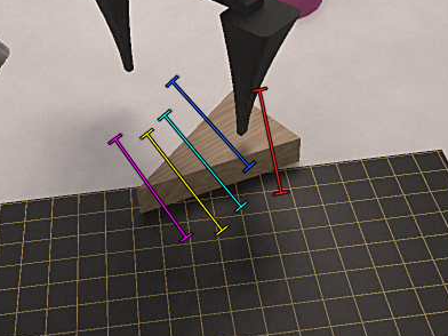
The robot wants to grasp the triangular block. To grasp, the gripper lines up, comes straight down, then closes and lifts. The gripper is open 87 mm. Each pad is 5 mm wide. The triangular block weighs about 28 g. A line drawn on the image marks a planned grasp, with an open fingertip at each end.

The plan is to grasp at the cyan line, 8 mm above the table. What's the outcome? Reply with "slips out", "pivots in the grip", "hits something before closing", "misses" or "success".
success
